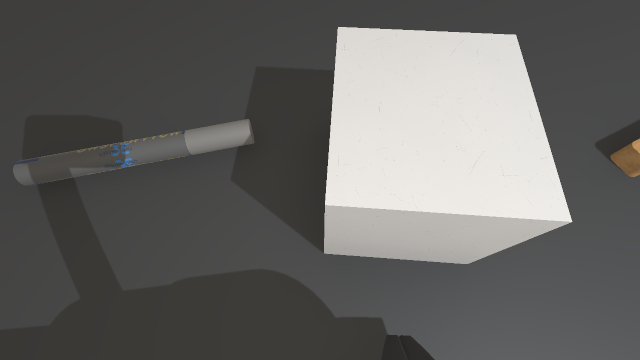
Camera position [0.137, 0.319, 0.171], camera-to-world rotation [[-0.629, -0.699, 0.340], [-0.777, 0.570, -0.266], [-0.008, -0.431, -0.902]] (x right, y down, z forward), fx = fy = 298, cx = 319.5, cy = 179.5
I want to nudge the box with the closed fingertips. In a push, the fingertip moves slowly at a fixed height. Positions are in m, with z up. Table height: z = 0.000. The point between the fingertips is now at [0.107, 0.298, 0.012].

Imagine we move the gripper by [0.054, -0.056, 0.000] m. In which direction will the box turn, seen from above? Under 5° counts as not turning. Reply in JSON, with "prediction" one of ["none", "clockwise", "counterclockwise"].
{"prediction": "none"}

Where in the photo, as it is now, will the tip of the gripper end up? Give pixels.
[399, 192]

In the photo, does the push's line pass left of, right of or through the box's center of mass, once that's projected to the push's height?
Through it
